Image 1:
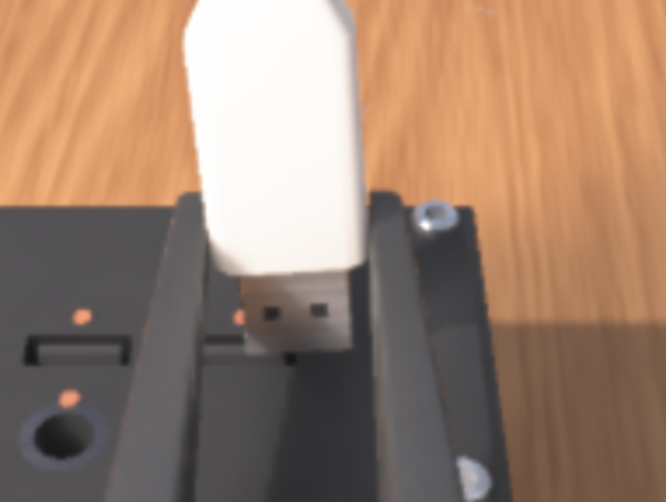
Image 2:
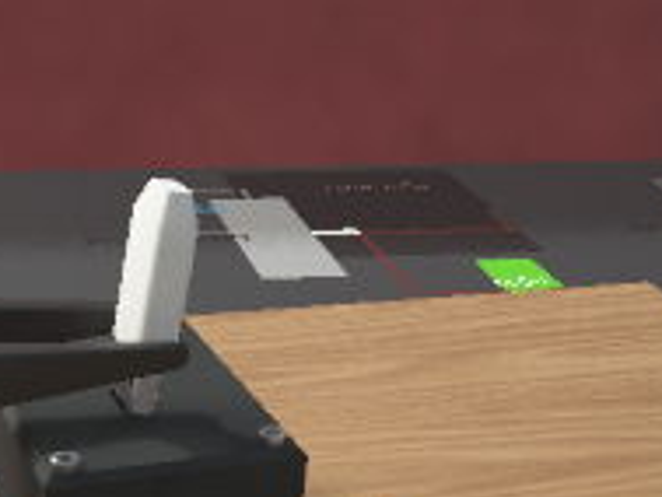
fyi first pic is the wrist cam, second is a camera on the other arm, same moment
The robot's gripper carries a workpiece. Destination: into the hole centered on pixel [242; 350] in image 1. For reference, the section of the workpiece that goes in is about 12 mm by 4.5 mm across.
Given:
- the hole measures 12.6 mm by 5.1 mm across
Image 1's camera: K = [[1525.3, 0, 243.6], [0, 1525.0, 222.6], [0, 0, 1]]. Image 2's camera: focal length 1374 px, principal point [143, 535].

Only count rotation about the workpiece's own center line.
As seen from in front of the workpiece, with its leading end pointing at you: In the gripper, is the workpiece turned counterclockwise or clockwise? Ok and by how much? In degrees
0°
